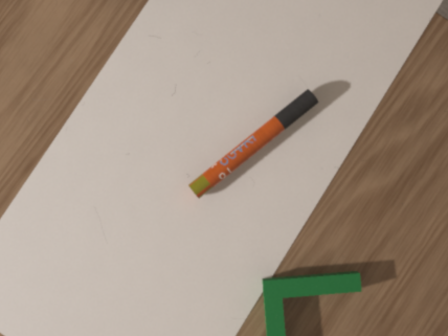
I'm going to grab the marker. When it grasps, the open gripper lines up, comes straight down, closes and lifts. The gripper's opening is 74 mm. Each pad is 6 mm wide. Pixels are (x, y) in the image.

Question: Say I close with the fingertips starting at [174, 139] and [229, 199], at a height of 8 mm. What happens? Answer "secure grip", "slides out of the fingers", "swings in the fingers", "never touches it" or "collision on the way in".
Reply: secure grip
